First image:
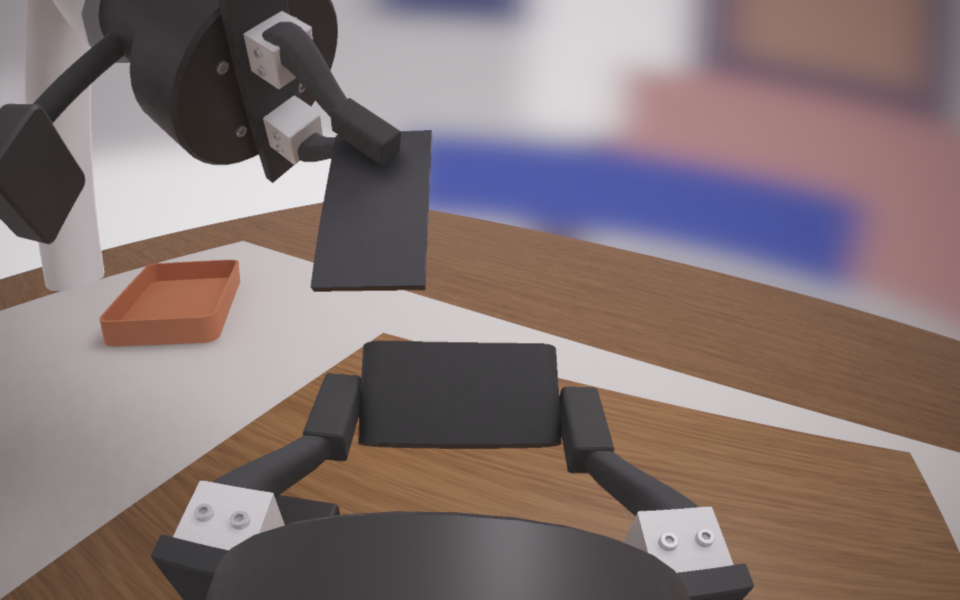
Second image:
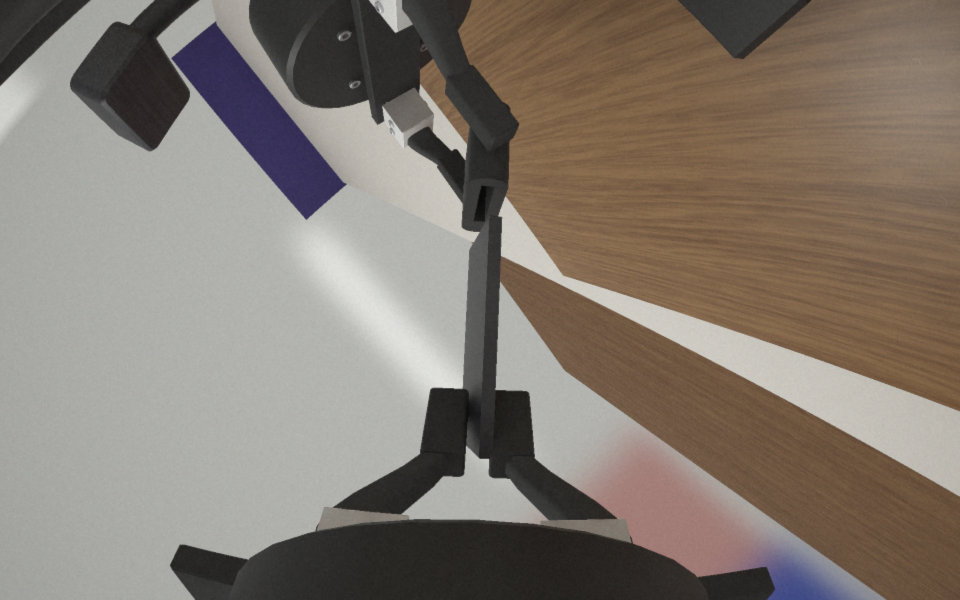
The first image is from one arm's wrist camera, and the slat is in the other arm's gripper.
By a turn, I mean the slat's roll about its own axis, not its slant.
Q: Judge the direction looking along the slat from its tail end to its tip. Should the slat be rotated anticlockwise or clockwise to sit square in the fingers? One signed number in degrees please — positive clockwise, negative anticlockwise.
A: -10

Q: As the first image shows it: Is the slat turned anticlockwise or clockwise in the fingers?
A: Anticlockwise
